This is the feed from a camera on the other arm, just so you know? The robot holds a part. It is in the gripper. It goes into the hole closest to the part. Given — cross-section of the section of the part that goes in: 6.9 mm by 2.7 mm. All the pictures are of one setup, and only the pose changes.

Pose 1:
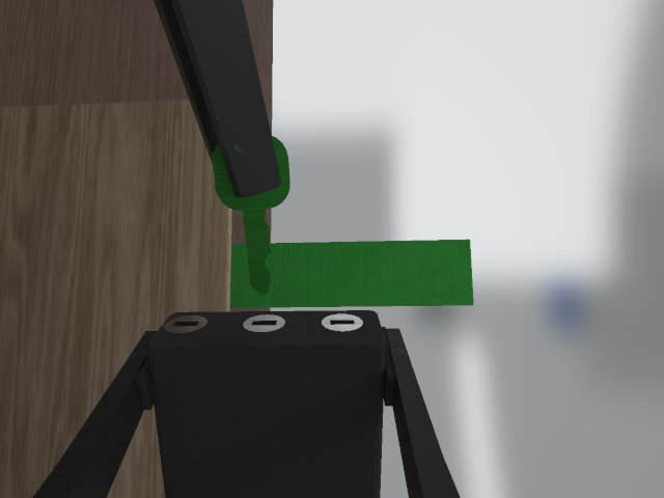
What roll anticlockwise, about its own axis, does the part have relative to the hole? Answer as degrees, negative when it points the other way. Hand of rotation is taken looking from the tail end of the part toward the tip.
16

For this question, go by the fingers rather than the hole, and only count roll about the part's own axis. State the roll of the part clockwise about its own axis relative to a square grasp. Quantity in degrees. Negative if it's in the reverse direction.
12

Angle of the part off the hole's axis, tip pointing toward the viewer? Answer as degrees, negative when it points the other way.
2
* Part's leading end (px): [263, 292]
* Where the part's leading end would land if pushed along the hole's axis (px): [264, 325]

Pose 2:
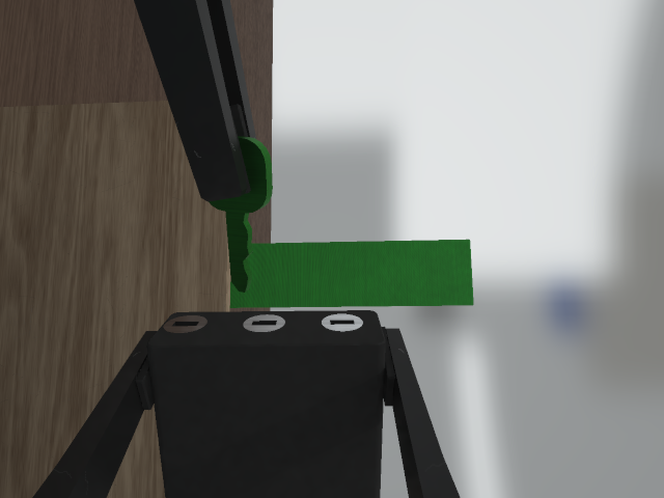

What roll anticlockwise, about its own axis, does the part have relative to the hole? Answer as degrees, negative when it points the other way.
-19

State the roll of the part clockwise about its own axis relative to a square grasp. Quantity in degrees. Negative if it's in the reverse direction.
9

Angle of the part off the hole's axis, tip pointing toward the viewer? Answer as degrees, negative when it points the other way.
-5
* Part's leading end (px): [243, 290]
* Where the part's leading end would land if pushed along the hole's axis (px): [245, 320]

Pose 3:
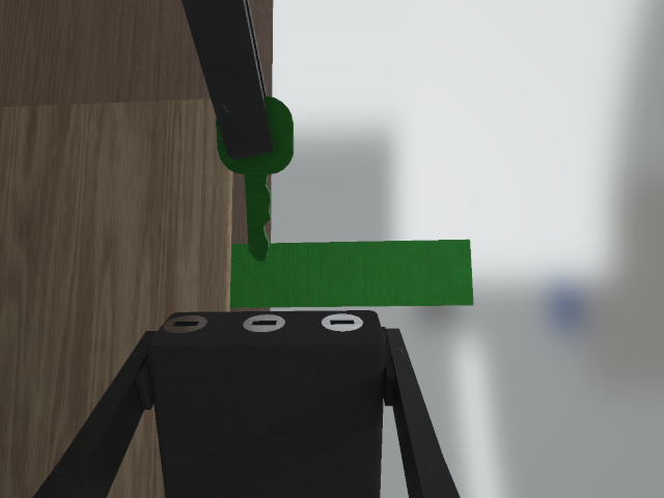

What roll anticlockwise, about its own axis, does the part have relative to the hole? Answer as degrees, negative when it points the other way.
0

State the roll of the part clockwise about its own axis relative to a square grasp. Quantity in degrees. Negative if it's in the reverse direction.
2

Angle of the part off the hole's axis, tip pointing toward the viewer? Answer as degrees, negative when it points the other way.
0
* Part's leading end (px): [261, 259]
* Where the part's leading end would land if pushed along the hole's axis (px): [264, 323]
